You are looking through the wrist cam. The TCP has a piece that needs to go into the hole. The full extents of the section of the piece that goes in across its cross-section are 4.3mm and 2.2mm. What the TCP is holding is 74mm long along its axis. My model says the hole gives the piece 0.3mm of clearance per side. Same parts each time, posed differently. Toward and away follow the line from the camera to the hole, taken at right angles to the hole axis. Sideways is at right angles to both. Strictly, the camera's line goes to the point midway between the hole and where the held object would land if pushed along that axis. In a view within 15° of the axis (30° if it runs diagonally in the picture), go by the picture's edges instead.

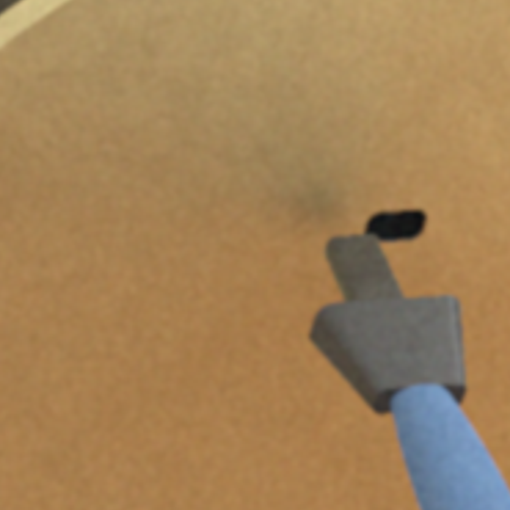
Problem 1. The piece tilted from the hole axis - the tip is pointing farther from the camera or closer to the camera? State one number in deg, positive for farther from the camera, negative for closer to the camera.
-6
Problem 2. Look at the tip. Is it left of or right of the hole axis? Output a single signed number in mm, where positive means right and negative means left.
-3.8
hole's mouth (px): (395, 226)

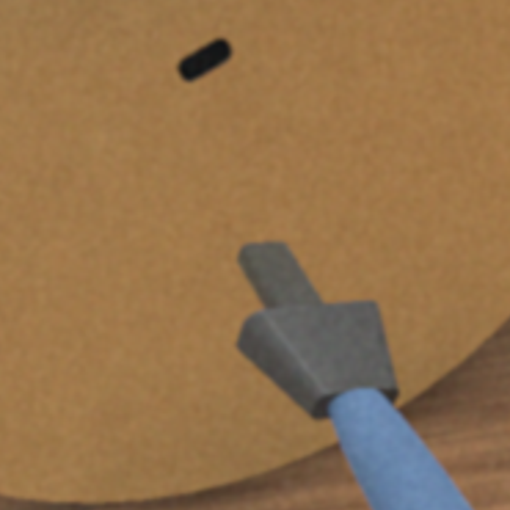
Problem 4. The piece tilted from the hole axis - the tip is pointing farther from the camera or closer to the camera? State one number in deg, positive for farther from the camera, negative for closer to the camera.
-4
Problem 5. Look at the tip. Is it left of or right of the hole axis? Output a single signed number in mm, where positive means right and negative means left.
-3.2
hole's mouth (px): (204, 60)

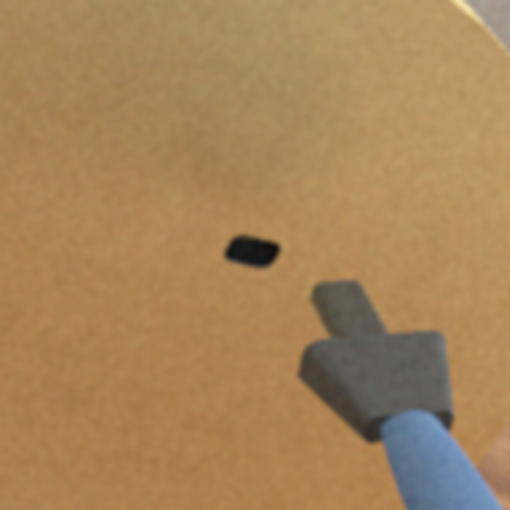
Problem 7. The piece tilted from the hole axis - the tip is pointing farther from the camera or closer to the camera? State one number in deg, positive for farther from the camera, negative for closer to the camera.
-1
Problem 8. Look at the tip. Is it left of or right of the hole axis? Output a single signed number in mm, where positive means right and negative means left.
+4.9
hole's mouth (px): (252, 251)

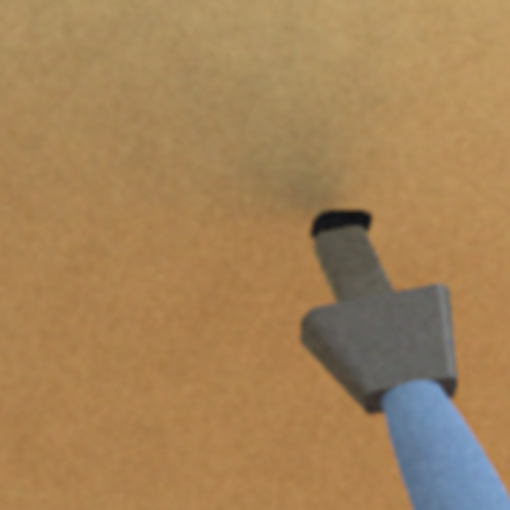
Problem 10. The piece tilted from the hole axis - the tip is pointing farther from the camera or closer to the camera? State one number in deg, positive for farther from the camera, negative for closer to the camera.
-6
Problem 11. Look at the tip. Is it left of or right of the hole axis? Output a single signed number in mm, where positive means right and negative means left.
-0.7
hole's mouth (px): (341, 225)

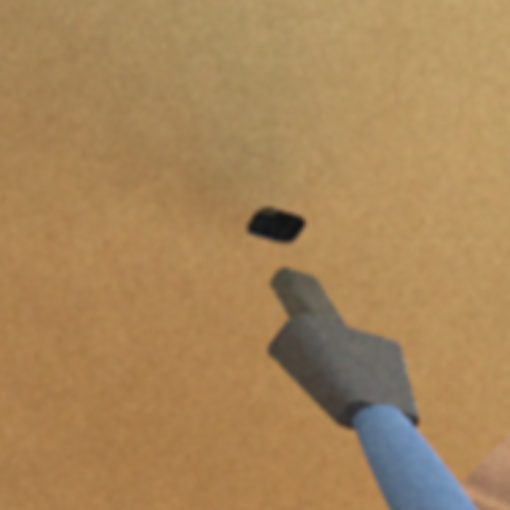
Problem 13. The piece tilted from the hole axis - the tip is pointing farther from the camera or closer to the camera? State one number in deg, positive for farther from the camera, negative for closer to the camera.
-3
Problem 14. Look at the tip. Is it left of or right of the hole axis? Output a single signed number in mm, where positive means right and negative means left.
-0.9
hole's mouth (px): (276, 225)

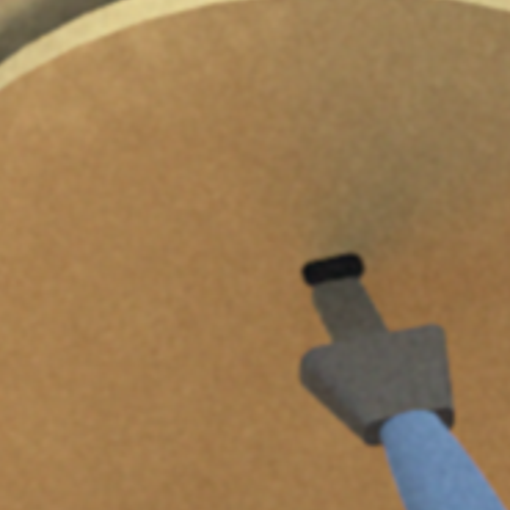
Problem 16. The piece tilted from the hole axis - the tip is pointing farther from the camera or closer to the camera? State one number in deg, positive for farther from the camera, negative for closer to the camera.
+2
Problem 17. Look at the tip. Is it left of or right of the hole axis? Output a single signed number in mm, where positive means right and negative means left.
+0.3
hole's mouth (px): (332, 270)

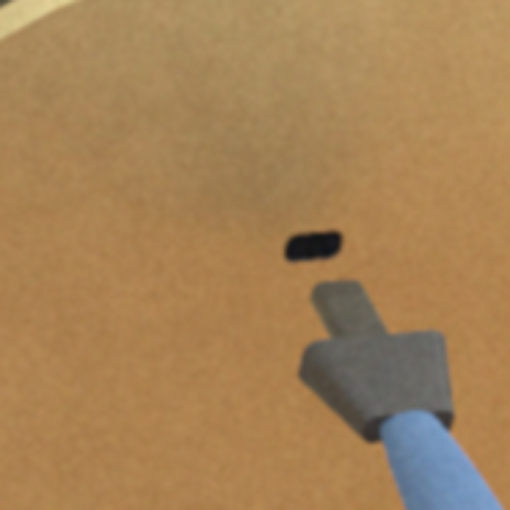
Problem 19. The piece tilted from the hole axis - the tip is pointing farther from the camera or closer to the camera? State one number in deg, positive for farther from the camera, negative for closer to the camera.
0
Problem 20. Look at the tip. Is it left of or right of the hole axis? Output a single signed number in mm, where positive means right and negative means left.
-0.2
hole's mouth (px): (313, 246)

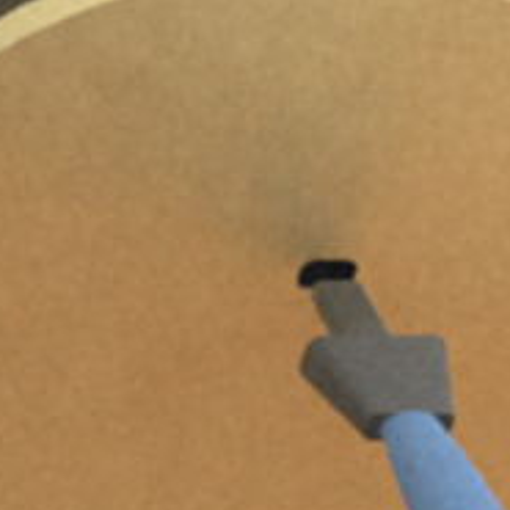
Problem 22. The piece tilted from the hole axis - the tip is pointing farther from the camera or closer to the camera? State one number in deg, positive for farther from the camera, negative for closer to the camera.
0
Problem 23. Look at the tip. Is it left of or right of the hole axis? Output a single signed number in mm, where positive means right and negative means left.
0.0
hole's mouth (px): (326, 274)
